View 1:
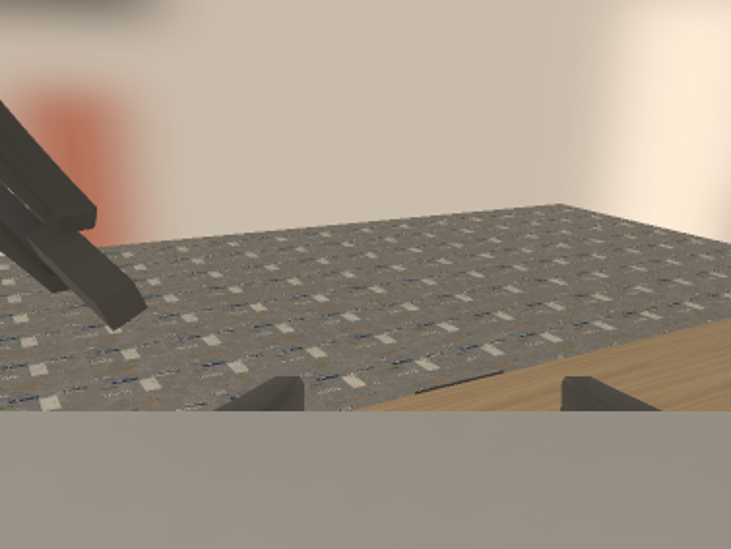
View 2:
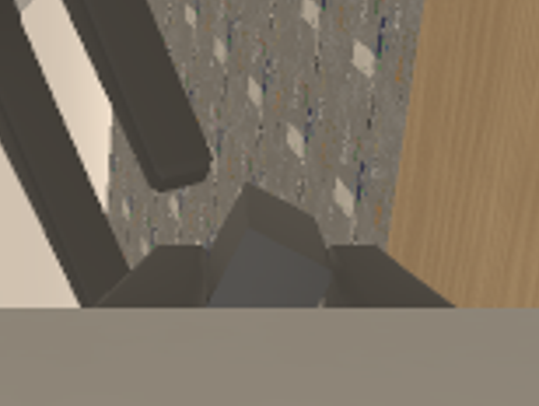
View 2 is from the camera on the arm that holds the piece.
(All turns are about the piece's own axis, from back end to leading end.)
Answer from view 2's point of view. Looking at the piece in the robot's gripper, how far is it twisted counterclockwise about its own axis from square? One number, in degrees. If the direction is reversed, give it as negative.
-28
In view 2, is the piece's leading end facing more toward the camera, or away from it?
away
